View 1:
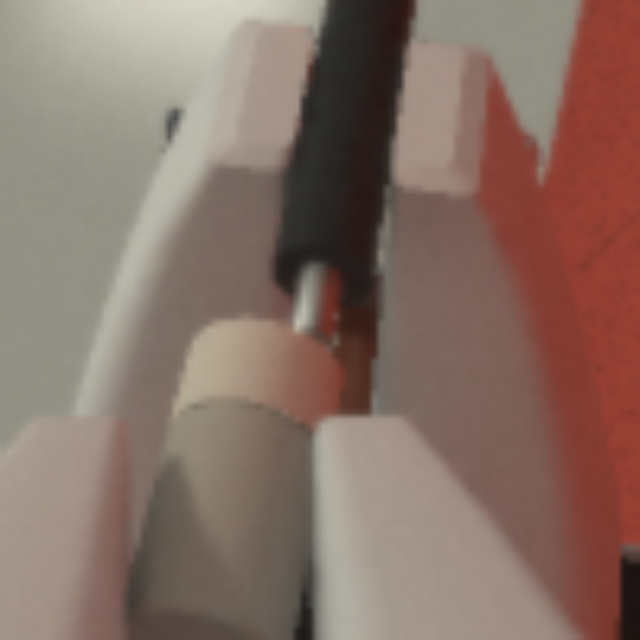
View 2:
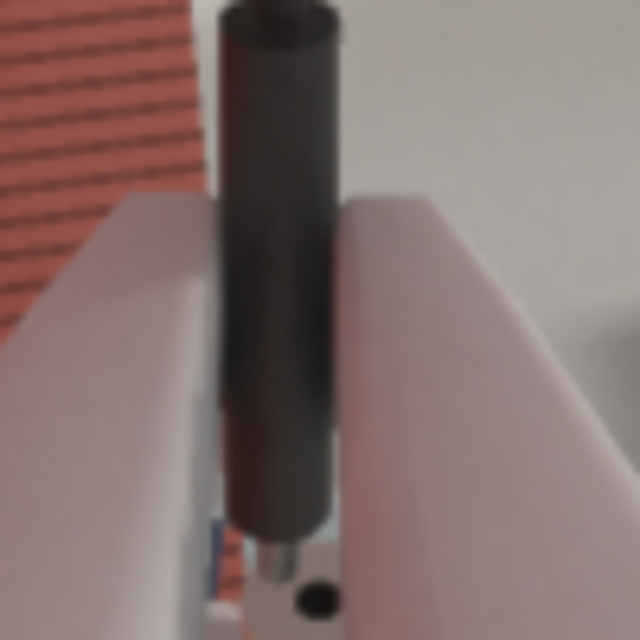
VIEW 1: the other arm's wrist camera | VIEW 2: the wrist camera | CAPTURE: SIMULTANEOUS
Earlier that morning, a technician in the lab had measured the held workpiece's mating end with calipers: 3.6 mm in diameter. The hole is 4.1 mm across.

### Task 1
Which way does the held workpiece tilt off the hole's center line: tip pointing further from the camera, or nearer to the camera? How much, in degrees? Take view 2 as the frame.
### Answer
0.5 degrees nearer

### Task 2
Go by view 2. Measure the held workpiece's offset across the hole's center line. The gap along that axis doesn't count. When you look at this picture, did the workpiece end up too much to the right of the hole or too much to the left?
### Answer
left

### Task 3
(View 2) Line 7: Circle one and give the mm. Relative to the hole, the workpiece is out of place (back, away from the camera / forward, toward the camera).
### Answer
Back, away from the camera, 1 mm

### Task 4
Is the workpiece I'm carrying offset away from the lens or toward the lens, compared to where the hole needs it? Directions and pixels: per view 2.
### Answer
It's offset away from the lens.
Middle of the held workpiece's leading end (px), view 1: (310, 341)
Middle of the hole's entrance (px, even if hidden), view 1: (265, 366)
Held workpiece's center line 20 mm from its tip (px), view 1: (344, 151)
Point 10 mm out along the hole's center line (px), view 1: (288, 266)
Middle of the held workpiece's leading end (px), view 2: (277, 567)
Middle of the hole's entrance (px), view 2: (319, 600)
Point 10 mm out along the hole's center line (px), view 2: (317, 499)
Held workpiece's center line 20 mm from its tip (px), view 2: (278, 356)
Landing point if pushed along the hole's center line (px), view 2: (278, 587)
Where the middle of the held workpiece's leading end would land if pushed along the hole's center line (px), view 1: (305, 363)

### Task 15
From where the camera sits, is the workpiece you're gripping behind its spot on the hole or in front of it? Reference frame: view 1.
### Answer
In front

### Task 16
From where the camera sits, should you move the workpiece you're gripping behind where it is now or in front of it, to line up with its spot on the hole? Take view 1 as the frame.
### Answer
Behind
